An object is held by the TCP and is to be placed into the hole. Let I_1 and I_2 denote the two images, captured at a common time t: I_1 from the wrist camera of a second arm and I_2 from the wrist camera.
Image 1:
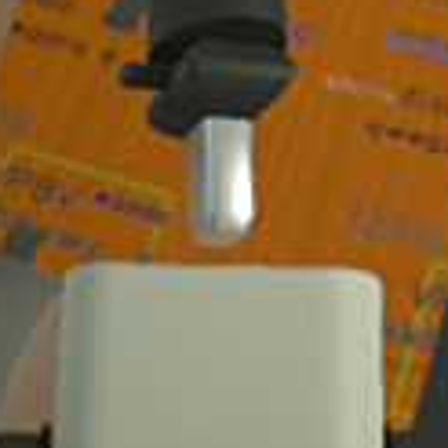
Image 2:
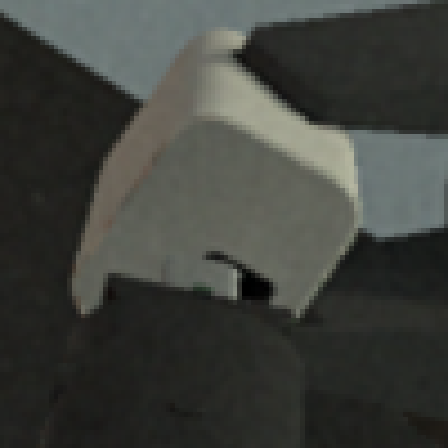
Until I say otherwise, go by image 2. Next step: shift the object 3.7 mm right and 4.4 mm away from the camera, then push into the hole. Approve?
No. Swing the object's back end 3° towards the camera, pivoting on its tip. Turn it 20° clockwise, as seen from its back end. Then make that move, and guide it straight in.
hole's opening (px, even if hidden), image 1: (197, 283)
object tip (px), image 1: (221, 238)
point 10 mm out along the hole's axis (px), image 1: (200, 196)
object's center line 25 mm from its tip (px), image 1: (215, 34)
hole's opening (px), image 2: (231, 287)
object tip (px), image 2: (199, 273)
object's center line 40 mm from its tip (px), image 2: (174, 440)
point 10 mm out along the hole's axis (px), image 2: (229, 319)
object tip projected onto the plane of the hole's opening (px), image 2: (201, 252)
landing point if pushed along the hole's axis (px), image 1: (219, 295)
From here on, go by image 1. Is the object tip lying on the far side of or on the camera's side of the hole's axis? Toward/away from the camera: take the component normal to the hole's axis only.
far side
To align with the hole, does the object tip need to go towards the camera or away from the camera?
towards
